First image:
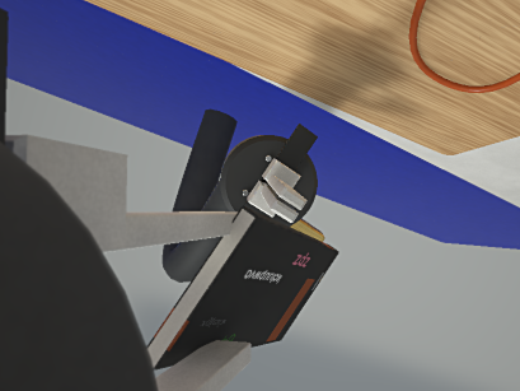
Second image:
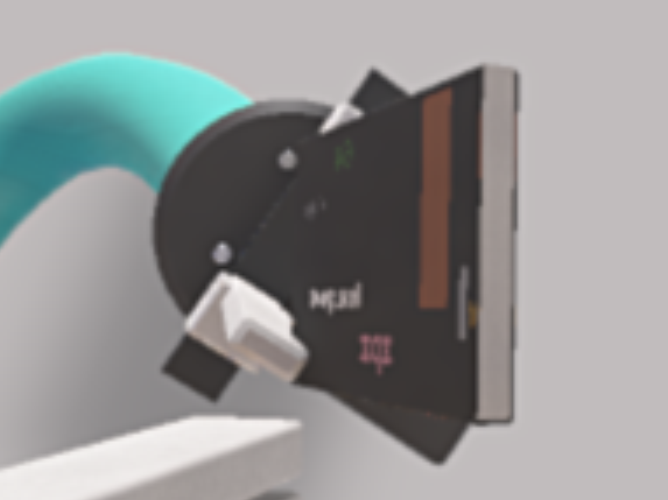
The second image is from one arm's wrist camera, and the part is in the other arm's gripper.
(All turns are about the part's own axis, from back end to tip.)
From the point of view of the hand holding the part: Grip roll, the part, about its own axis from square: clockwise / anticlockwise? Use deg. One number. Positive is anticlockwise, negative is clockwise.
-30.8

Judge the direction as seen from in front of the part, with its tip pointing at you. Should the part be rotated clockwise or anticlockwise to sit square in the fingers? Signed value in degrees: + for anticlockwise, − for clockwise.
-30.8

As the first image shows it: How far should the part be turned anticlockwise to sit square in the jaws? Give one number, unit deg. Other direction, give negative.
30.8

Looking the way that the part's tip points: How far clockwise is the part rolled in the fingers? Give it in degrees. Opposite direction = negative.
30.8
